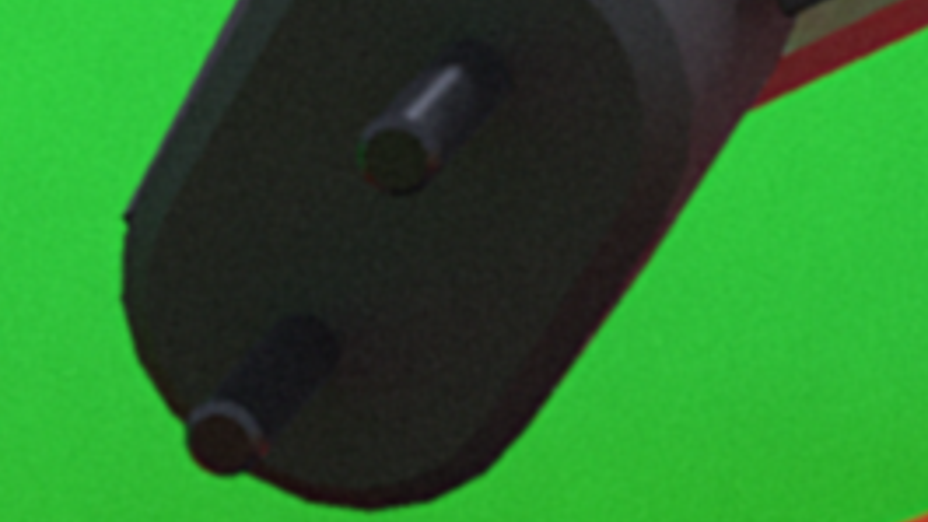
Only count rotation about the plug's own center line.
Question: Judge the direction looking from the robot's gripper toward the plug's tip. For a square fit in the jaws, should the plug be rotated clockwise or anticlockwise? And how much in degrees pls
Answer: 31° anticlockwise
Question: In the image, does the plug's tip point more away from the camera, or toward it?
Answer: toward
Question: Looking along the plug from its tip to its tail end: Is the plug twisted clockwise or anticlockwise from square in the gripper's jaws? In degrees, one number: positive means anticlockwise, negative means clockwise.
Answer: +31
